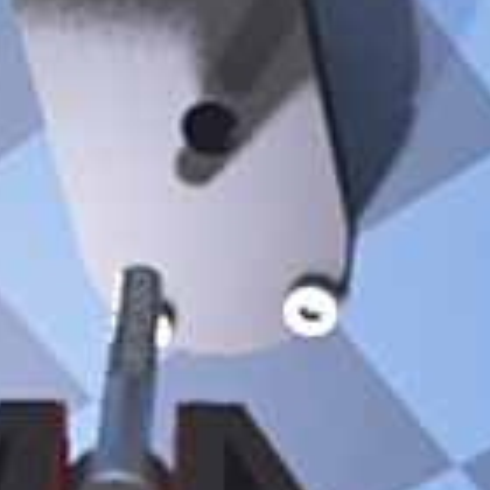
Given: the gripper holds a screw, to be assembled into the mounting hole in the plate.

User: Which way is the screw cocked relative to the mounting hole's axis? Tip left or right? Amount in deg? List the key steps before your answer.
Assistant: Tip at (140, 282)
30 mm back along its center line: (121, 474)
If it were straight, that would be at (76, 458)
The difference has a component of 47.7 px right
At about 11.59 px/mm, that's 47.7 / 11.59 = 4.1 mm
Its back end leans asin(4.1 / 30) = 8° that way, so its tip points left
So: left, 8°
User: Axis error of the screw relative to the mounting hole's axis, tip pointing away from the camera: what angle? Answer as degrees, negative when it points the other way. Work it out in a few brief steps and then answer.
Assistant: If it were straight, the screw would be seen about 32° from end-on
It's seen about 33° from end-on
Its back end leans 33 - 32 = 1° away from the camera, so its tip points toward the camera
So: -1
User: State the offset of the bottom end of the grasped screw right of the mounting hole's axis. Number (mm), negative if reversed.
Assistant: -1.6
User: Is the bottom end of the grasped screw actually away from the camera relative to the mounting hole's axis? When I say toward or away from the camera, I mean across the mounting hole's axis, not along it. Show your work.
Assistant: Tip at (140, 282), mounting hole at (210, 128)
Gap along the axis ≈ 12.6 mm
Pushed straight in, it lands at (161, 224)
Its miss has a component of 107.2 px away from the camera
Scale that way ≈ 8.13 px/mm
Offset = 107.2 / 8.13 = 13.2 mm
So: yes
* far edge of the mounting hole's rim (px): (201, 154)
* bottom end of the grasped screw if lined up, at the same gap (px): (192, 181)
